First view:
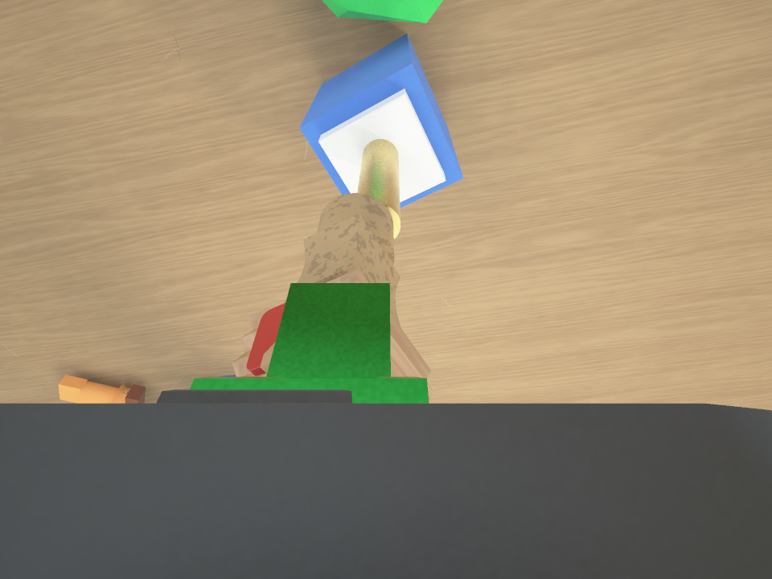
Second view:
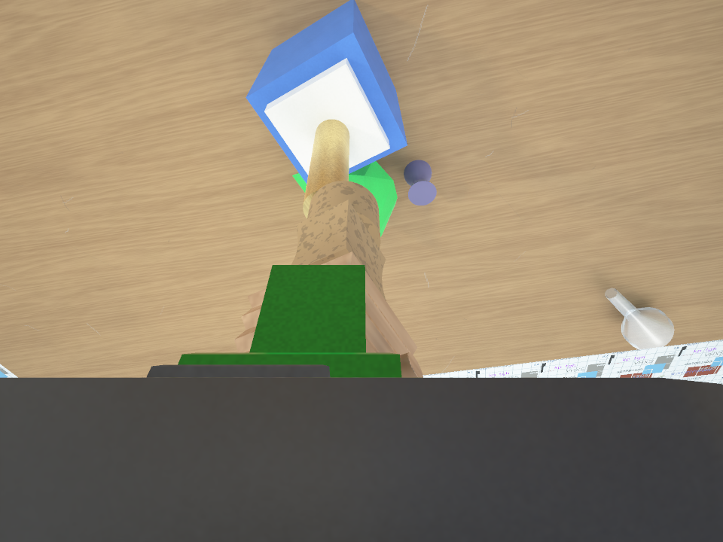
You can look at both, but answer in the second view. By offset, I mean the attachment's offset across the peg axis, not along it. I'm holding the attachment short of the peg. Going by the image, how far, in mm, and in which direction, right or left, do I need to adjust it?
6 mm, left

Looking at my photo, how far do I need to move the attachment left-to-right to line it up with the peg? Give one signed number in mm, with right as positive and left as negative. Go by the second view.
-6 mm

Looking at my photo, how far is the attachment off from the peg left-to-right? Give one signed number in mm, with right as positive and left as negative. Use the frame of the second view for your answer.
+6 mm

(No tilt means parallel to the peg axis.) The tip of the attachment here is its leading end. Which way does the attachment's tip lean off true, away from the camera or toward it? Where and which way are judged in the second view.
Away
